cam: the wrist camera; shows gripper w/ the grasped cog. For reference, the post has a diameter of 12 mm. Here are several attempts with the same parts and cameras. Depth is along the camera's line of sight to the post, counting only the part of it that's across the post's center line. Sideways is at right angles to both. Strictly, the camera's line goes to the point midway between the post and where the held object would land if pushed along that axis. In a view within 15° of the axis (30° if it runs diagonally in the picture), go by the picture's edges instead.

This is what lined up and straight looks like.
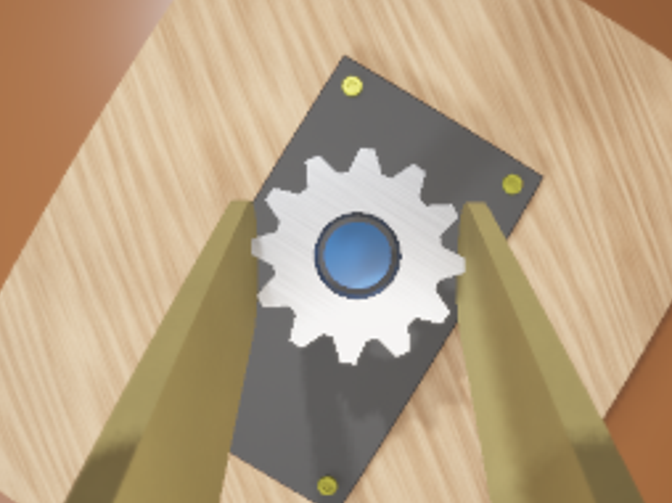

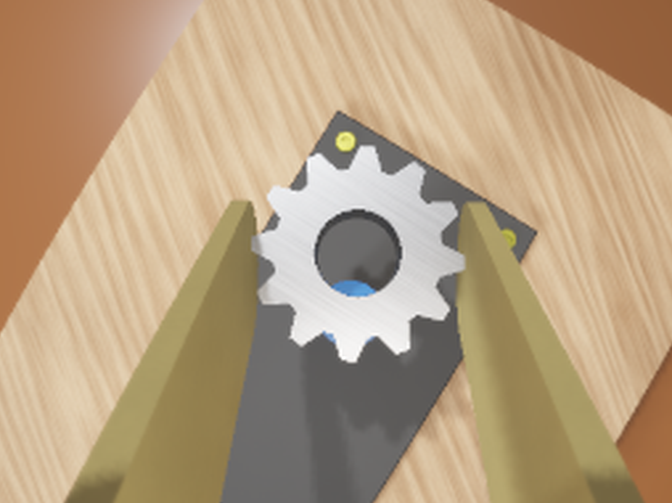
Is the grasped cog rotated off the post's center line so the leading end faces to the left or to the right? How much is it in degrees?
0.5 degrees left

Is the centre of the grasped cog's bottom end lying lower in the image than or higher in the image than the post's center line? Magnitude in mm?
10 mm higher

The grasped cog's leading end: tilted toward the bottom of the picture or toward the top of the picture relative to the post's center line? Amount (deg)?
0.0 degrees

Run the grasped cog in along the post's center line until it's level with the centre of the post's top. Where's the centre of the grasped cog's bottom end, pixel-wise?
[357, 260]

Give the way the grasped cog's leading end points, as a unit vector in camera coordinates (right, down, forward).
[-0.02, 0.05, 1.00]

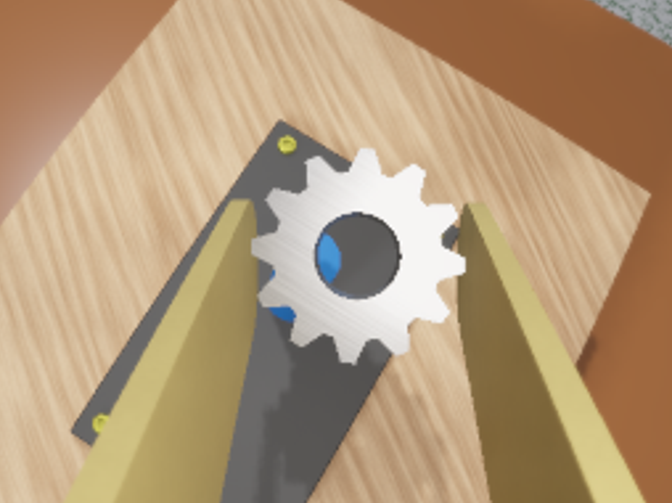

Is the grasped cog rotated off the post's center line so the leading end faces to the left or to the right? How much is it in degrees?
1.4 degrees right

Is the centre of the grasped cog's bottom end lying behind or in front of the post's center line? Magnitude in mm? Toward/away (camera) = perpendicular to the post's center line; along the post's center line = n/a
2 mm in front

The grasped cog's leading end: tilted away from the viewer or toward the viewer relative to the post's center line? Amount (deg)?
20.0 degrees away

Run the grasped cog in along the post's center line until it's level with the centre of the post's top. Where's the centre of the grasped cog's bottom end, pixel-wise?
[337, 286]

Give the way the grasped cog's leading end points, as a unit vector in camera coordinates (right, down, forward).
[-0.01, 0.00, 1.00]

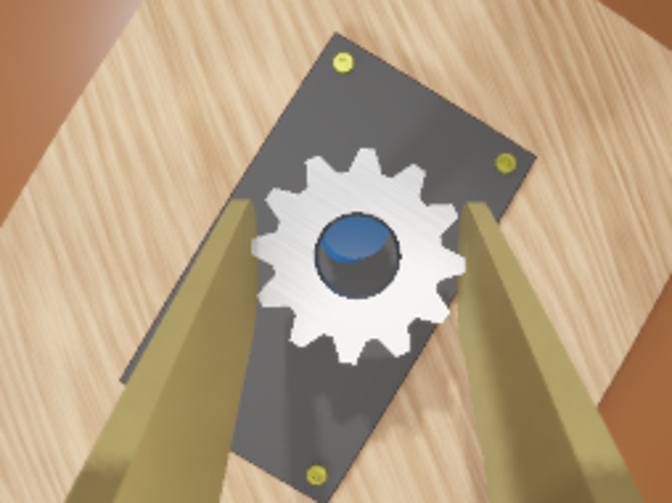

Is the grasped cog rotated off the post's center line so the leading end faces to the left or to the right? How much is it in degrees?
3.0 degrees right

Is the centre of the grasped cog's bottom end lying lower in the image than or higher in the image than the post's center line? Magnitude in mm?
6 mm lower

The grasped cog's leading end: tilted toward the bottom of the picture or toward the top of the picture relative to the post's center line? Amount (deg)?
2.0 degrees up

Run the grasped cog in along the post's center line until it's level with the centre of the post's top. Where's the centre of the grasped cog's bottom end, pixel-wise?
[355, 256]

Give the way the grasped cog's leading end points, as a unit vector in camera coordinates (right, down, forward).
[-0.01, 0.00, 1.00]

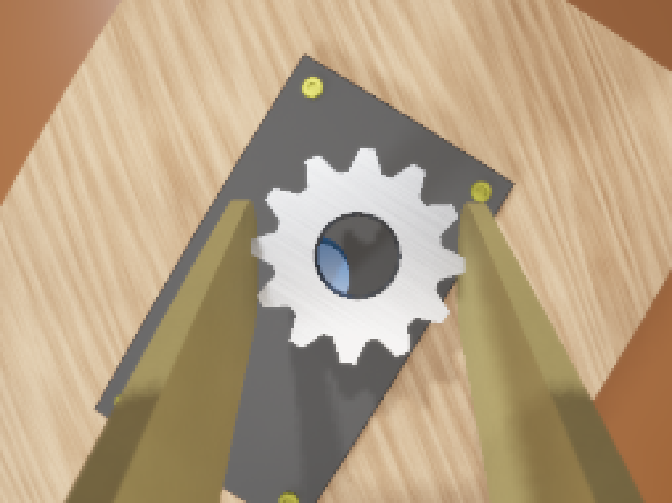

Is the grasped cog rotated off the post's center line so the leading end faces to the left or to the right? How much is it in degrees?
1.5 degrees right

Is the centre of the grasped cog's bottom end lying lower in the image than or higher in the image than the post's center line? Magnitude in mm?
4 mm higher

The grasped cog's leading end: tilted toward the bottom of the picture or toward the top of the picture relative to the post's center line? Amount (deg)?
3.0 degrees down

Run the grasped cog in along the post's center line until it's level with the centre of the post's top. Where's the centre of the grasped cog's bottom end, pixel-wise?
[357, 254]

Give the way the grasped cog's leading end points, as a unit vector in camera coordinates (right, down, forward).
[-0.01, 0.00, 1.00]

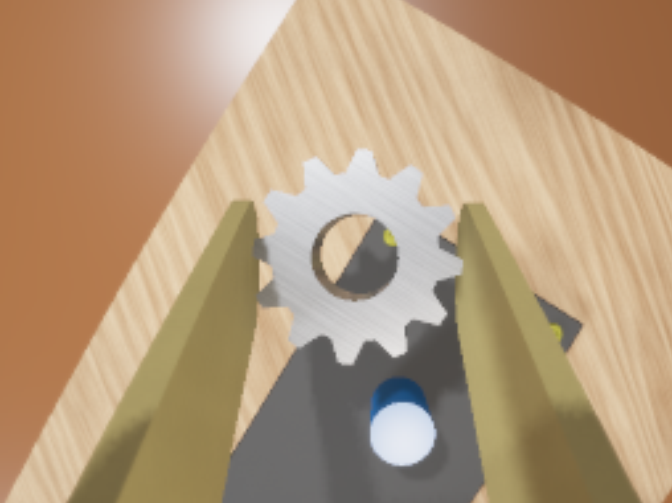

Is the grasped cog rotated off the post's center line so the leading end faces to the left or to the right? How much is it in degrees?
1.9 degrees right

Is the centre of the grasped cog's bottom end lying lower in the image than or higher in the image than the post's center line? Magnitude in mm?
33 mm higher

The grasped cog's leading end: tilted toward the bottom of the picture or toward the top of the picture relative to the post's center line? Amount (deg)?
0.7 degrees up

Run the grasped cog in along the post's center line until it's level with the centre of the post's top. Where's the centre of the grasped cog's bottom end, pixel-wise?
[361, 253]

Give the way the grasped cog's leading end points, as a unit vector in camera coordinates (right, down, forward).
[0.05, -0.02, 1.00]

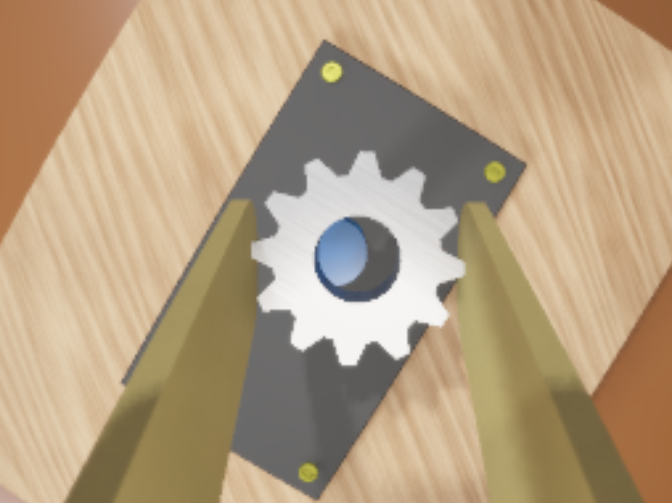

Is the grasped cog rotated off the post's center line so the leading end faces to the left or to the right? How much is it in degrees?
0.0 degrees

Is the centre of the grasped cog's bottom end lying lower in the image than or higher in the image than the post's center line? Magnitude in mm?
1 mm higher

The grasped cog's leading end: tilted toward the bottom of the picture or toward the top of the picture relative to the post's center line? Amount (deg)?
0.0 degrees

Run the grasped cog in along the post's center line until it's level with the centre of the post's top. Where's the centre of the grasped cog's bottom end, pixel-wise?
[357, 249]

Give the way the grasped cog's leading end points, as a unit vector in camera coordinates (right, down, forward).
[-0.01, -0.06, 1.00]

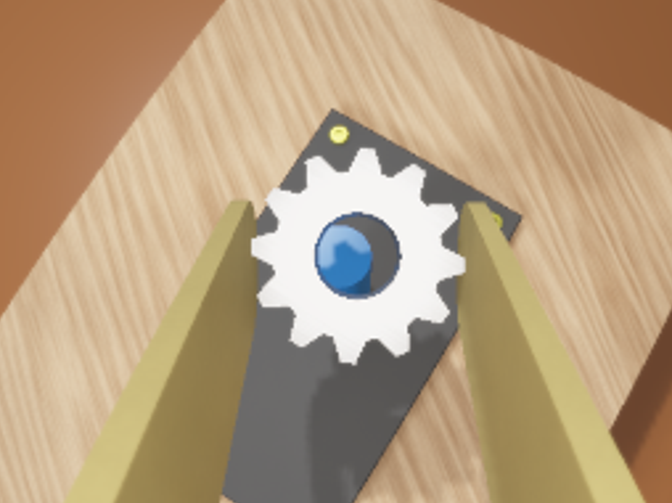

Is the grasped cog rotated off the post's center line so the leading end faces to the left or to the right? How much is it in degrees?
0.6 degrees left

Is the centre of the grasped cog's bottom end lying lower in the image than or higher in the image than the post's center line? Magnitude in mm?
4 mm lower

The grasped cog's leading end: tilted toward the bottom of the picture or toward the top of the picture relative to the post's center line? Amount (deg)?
14.7 degrees up

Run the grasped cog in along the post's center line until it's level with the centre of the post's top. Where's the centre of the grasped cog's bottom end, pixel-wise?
[358, 276]

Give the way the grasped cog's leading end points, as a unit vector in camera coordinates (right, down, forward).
[-0.01, 0.00, 1.00]
